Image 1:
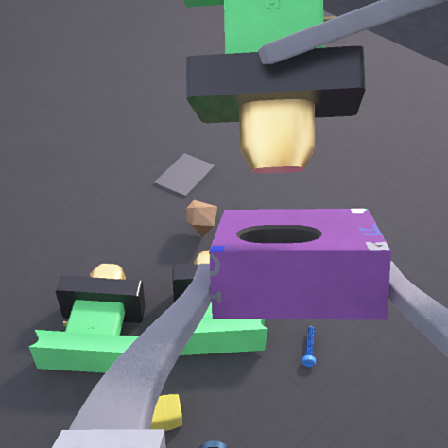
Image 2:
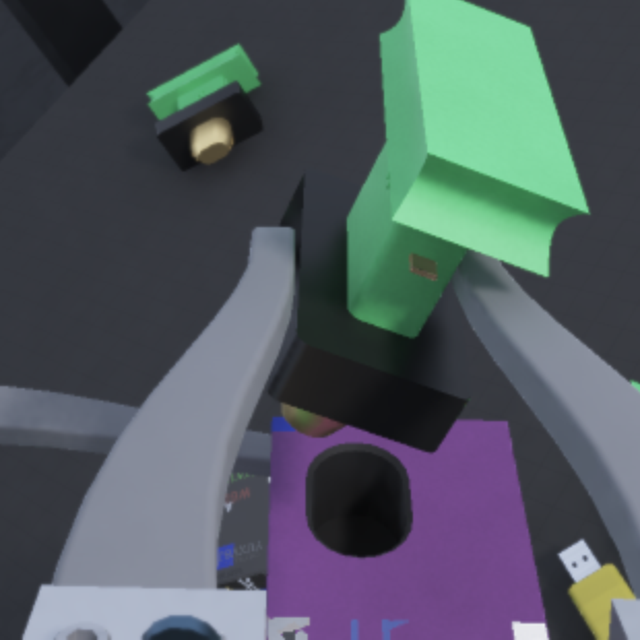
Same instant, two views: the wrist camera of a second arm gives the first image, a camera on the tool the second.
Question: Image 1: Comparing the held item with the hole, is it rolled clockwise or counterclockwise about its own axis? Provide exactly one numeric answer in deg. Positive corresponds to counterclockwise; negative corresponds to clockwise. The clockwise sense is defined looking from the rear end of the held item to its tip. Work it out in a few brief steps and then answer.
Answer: Across its tip, its midline runs from (251, 171) to (305, 168)
Matched to the hole, that would run from (251, 170) to (305, 169)
So it's rolled about 2° clockwise
Answer: -2
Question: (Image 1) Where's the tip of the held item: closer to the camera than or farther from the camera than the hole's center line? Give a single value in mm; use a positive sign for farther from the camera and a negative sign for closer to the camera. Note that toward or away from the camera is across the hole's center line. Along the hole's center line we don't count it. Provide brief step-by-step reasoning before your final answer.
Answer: Image 1: tip at (278, 169), hole at (279, 233)
Image 2: tip at (308, 404), hole at (358, 497)
Let g be the gap along the axis, d the offset away from image 1's camera, and s the offset to the right in image 1
s ≈ -0.1 mm
In image 1 it looks 17.6 mm out along the axis: 0.95 g + 0.31 d = 17.6
In image 2 it looks -8.8 mm across the axis (right is positive): 1.0 d + 0.08 s = -8.8
Solving: g = 21.4 mm, d = -8.8 mm
Answer: -8.8
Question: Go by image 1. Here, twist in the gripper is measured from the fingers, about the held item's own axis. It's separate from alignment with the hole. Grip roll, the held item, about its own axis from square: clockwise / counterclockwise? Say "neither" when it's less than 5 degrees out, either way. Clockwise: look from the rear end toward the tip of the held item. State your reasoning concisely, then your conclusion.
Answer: Across its tip, its midline runs from (251, 171) to (305, 168)
Square in the fingers, that would run from (251, 170) to (305, 168)
So it's rolled about 2° clockwise
Answer: neither
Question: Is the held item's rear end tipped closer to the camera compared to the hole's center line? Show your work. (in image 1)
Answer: If it were straight, the held item would be seen about 79° from end-on
It's seen about 100° from end-on
Its rear end leans 100 - 79 = 21° farther from the camera, so its tip points closer to the camera
Answer: no
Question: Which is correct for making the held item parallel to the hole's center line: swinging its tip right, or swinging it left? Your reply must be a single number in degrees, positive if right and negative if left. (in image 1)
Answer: -1
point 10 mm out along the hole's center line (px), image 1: (278, 201)
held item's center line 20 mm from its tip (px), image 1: (276, 98)
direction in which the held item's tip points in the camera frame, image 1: [0.02, 1.00, -0.07]
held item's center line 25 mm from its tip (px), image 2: (371, 289)
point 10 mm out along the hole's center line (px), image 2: (360, 455)
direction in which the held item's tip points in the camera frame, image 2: [-0.36, 0.80, 0.49]
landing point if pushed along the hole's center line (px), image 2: (307, 496)
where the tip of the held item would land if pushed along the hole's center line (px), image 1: (278, 242)
